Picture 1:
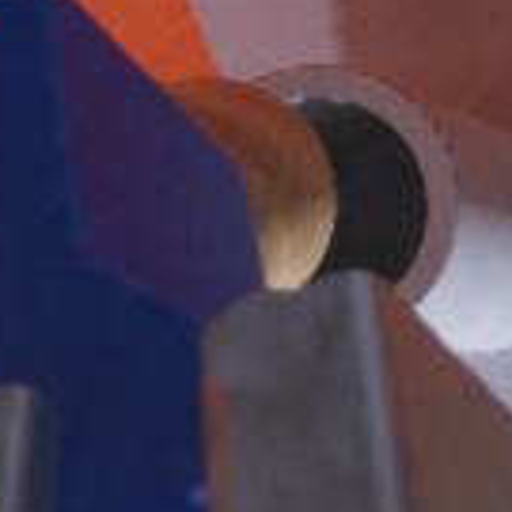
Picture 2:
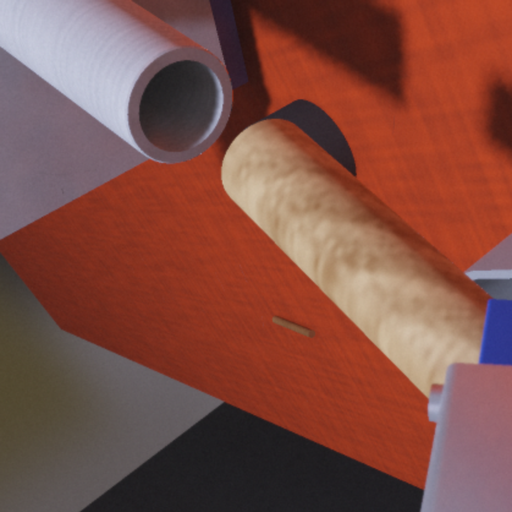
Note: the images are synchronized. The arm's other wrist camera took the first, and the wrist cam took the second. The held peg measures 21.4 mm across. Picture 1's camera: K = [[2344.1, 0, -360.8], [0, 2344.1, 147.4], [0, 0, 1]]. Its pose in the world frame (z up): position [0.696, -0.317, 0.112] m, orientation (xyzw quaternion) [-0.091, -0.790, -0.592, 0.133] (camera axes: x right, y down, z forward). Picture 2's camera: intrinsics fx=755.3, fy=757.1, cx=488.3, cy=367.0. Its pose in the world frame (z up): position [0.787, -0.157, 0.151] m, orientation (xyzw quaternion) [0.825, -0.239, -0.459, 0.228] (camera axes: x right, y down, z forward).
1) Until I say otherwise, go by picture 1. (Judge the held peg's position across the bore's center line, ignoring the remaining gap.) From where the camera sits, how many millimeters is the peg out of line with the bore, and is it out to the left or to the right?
1 mm, to the left

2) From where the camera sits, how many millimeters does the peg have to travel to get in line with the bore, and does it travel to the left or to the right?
1 mm, to the right

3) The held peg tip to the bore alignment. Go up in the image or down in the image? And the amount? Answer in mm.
1 mm up

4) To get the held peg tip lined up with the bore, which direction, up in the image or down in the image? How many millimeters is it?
1 mm up

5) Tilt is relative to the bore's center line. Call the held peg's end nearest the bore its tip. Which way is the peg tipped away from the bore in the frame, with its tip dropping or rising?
rising
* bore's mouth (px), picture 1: (312, 207)
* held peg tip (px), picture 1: (211, 198)
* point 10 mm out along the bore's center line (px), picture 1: (284, 202)
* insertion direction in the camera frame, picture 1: [0.51, 0.07, 0.86]
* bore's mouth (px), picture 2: (182, 107)
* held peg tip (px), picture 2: (266, 164)
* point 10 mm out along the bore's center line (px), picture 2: (209, 126)
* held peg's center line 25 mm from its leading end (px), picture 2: (332, 226)
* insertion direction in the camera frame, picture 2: [-0.76, -0.55, 0.34]
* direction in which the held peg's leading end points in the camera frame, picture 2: [-0.66, -0.62, 0.42]
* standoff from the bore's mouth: 31 mm
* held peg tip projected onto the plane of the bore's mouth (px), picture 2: (180, 104)
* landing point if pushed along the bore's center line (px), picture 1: (302, 215)
